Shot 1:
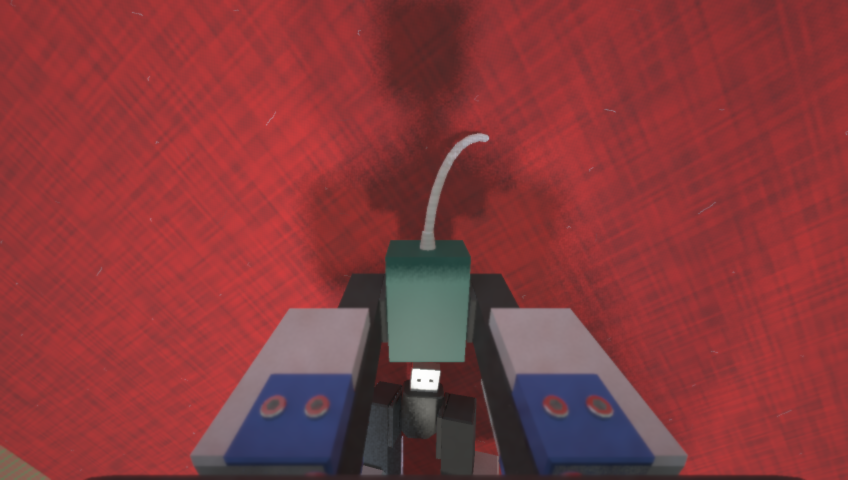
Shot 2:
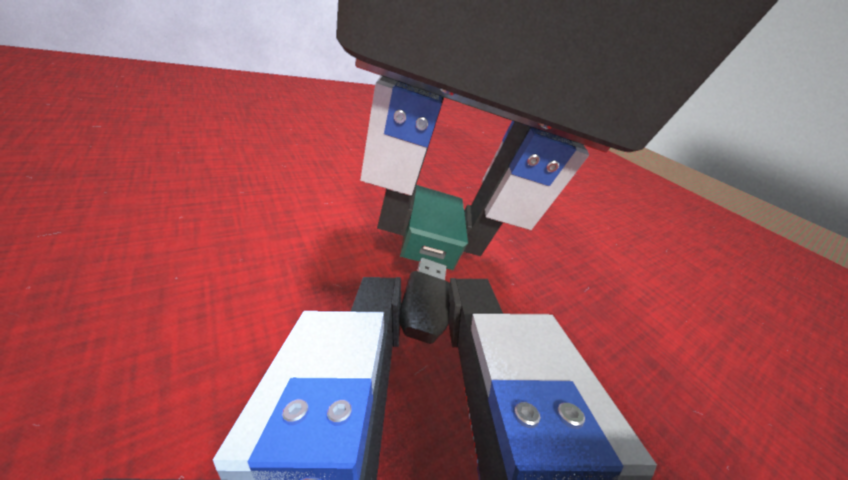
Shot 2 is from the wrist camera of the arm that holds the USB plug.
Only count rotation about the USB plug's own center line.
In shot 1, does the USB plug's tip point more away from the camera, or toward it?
Toward
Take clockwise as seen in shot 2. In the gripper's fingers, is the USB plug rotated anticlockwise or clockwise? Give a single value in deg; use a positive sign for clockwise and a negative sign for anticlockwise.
+17
